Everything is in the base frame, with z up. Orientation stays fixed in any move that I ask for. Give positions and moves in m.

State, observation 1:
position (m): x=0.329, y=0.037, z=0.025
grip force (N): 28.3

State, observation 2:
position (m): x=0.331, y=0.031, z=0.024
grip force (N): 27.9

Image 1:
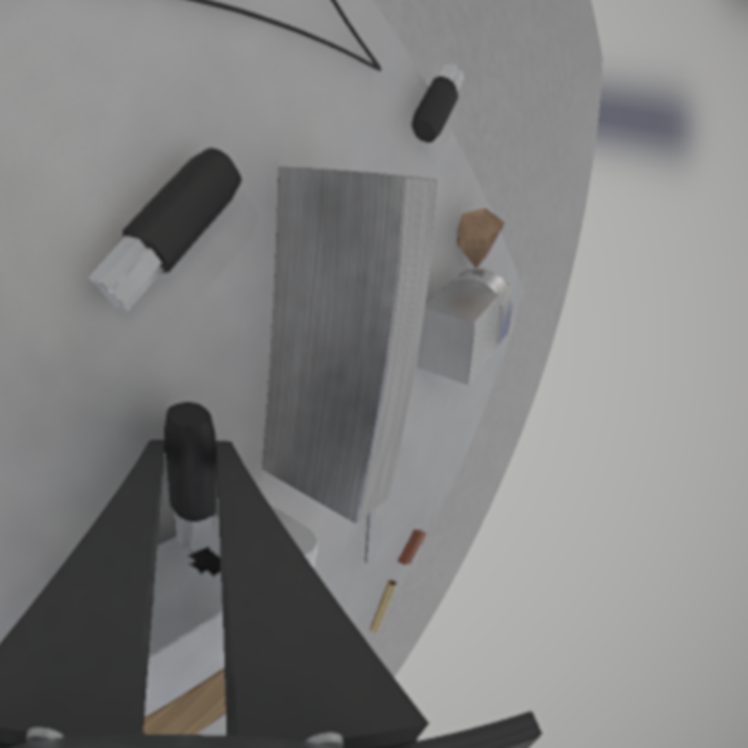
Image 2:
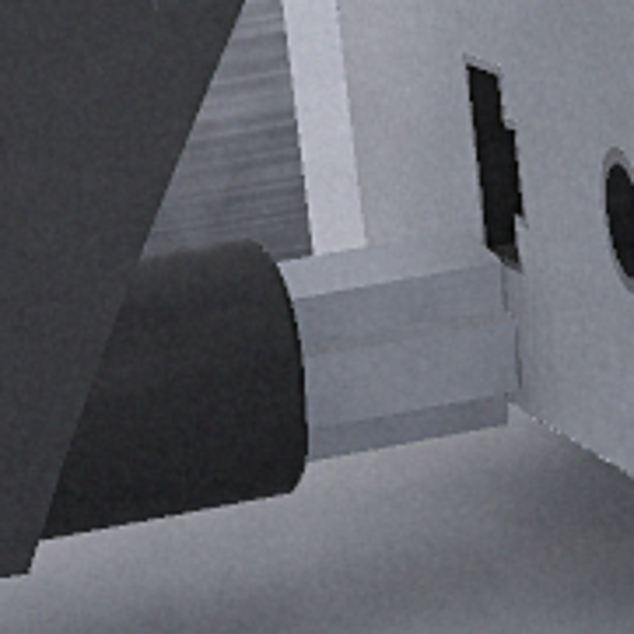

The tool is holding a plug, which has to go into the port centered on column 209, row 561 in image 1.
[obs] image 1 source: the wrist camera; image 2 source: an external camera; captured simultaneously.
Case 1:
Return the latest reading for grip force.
27.9 N
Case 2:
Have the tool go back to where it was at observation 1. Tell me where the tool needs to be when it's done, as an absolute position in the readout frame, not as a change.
x=0.329, y=0.037, z=0.025
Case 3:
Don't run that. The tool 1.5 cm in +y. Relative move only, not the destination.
x=0.000, y=0.015, z=0.000
